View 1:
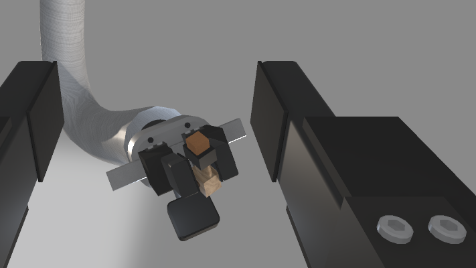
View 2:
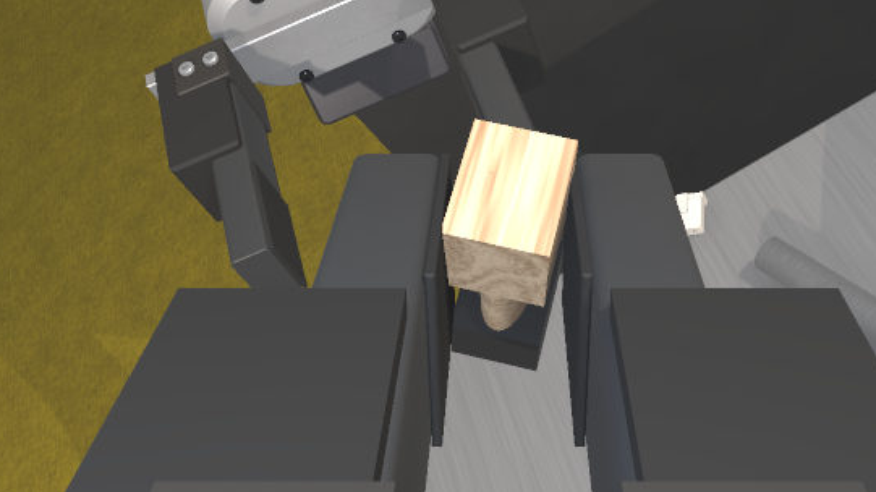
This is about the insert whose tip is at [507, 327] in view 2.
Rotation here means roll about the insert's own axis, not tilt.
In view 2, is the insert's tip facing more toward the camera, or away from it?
away

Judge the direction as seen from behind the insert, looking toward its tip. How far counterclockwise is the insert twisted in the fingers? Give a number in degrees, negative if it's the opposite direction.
-14
